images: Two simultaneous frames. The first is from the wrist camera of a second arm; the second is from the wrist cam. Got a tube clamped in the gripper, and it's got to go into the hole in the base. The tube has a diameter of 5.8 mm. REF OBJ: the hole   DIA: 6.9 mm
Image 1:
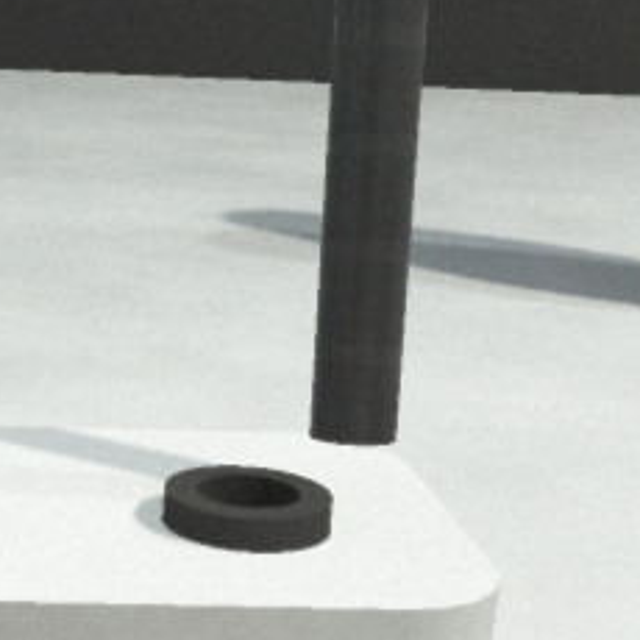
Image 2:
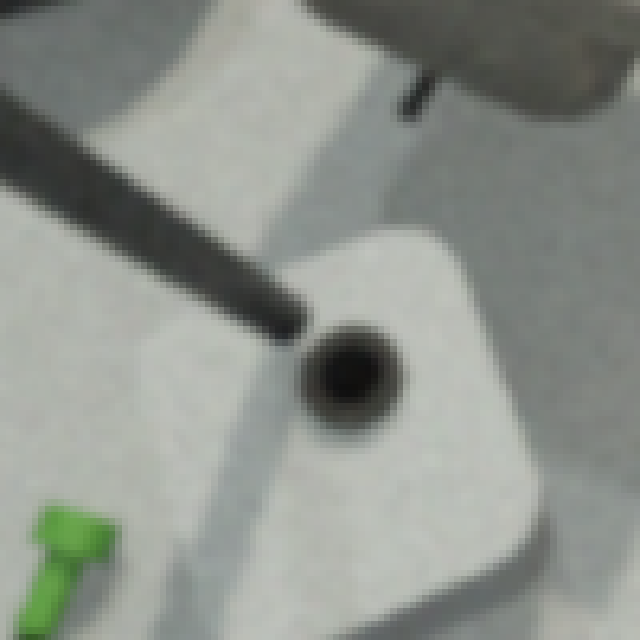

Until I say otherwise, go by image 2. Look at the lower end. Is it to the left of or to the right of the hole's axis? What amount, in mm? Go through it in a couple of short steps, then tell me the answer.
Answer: Lower end at (285, 319), hole at (350, 375)
Gap along the axis ≈ 2.5 mm
Pushed straight in, it lands at (289, 324)
Its miss has a component of 67.6 px to the left
Scale that way ≈ 9.51 px/mm
Offset = 67.6 / 9.51 = 7.1 mm
Answer: left, 7.1 mm
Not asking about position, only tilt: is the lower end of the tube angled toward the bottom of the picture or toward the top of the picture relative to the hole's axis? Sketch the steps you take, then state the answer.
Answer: Lower end at (285, 319)
50 mm back along its center line: (116, 211)
If it were straight, that would be at (181, 179)
The difference has a component of 33.3 px toward the bottom of the picture
At about 11.91 px/mm, that's 33.3 / 11.91 = 2.8 mm
Its upper end leans asin(2.8 / 50) = 3° that way, so its lower end points toward the top of the picture
Answer: up
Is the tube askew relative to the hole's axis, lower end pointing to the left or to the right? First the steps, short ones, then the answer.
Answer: Lower end at (285, 319)
50 mm back along its center line: (116, 211)
If it were straight, that would be at (181, 179)
The difference has a component of 60.6 px to the left
At about 12.5 px/mm, that's 60.6 / 12.5 = 4.8 mm
Its upper end leans asin(4.8 / 50) = 6° that way, so its lower end points to the right
Answer: right
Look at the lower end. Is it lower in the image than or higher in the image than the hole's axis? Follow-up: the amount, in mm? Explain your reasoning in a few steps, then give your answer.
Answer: Lower end at (285, 319), hole at (350, 375)
Gap along the axis ≈ 2.5 mm
Pushed straight in, it lands at (289, 324)
Its miss has a component of 48.9 px toward the top of the picture
Scale that way ≈ 9.42 px/mm
Offset = 48.9 / 9.42 = 5.2 mm
Answer: higher, 5.2 mm
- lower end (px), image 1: (352, 437)
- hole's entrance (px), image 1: (248, 491)
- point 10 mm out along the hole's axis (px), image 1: (261, 344)
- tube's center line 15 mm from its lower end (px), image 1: (367, 215)
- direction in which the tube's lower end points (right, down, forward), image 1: [-0.01, 0.98, 0.21]
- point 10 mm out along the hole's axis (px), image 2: (336, 354)
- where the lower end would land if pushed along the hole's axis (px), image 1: (348, 473)
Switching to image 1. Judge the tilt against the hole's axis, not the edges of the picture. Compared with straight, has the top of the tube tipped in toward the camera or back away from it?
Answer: It has tipped 6 degrees back away from the camera.
